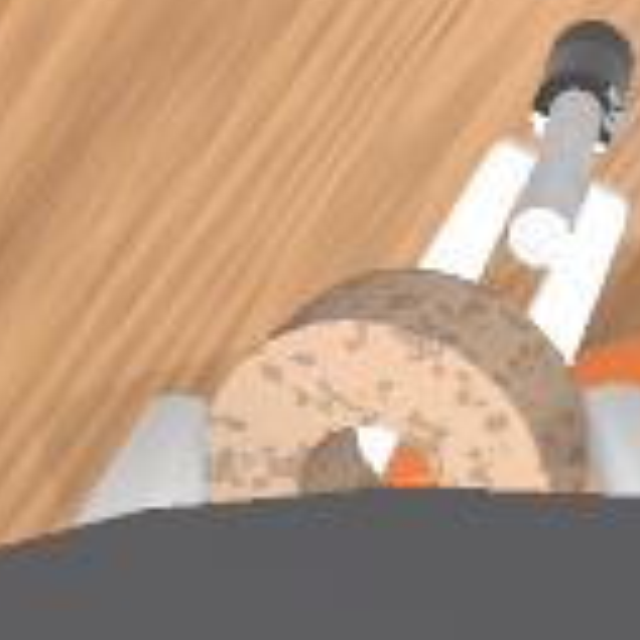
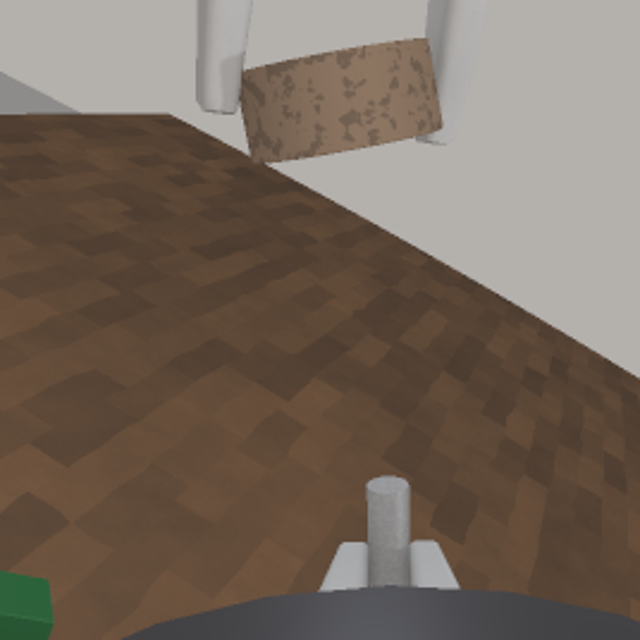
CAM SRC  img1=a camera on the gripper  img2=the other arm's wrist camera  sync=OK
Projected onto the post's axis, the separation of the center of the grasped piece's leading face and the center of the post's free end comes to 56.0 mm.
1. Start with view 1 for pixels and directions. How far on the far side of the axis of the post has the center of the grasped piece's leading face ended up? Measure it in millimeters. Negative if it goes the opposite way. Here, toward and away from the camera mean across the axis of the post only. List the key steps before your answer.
View 1: leading end at x=423, y=431, post at x=539, y=237
View 2: leading end at x=347, y=144, post at x=387, y=484
Let g be the gap along the axis, d the offset away from view 1's camera, and s the offset to the right in view 1
s ≈ -4.9 mm
In view 1 it looks 18.6 mm out along the axis: 0.37 g + 0.93 d + 0.03 s = 18.6
In view 2 it looks 51.5 mm out along the axis: 0.91 g - 0.41 d + 0.06 s = 51.5
Solving: g = 56.0 mm, d = -2.1 mm
Answer: -2.1
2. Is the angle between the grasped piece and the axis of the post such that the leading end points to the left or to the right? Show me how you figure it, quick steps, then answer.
Leading end at x=423, y=431
10 mm back along its center line: x=386, y=477
If it were straight, that would be at x=403, y=486
The difference has a component of 18.9 px to the left
At about 12.35 px/mm, that's 18.9 / 12.35 = 1.5 mm
Its rear end leans asin(1.5 / 10) = 9° that way, so its leading end points to the right
Answer: Right
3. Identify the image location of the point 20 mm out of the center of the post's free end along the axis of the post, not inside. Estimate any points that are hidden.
x=519, y=307
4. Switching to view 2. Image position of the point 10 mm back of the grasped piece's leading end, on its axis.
x=335, y=80
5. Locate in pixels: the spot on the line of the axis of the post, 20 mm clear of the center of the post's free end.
x=385, y=370
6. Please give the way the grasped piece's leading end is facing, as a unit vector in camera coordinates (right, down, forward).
[0.18, 0.92, 0.36]
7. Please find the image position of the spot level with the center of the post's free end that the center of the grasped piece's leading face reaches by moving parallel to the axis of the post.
x=357, y=482
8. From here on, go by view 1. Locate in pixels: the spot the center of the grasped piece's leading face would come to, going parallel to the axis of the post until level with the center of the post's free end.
x=503, y=207
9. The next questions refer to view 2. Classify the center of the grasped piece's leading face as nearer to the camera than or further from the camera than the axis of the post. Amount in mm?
Further, 1.4 mm
